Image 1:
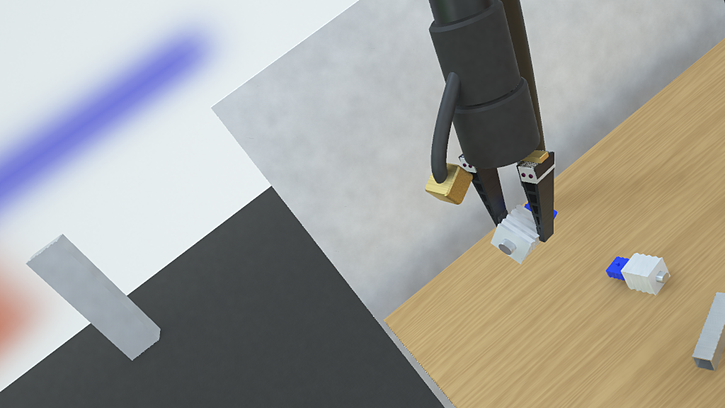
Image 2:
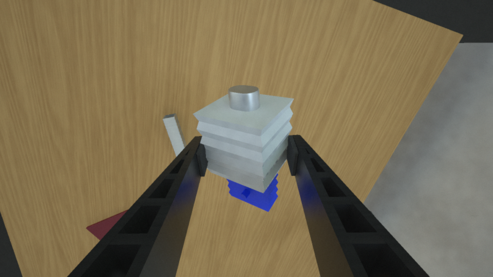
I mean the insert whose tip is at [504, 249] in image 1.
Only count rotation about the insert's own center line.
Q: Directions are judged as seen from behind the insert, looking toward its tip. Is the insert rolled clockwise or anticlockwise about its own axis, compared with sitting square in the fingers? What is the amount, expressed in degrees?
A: Anticlockwise, 31.3°
